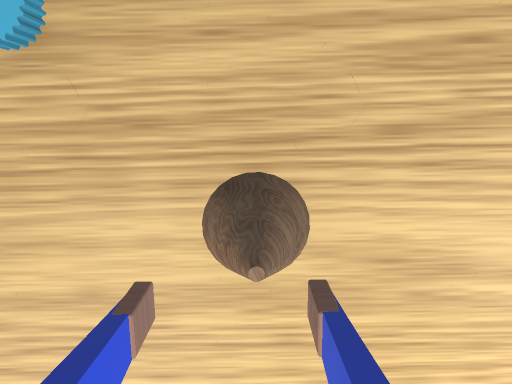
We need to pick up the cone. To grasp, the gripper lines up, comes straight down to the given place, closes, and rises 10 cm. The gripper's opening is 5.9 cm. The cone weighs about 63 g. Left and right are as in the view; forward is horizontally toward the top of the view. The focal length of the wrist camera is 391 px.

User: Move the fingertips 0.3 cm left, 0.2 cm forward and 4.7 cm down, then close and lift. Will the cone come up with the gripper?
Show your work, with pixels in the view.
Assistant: Open fingertips: (172, 254) and (289, 253)
Their height above the table: 5.1 cm
Way in: clear.
The fingers overlap it by 2.7 cm from their tips.
Width at the pads: 2.7 cm
Once gripped, the pads press on it about 20° from head-on.
Weight: about 63 g
Center of mass: (256, 235), 0.1 cm horizontally from the middle of where it's gripped
The pads can hold that.
Answer: Yes
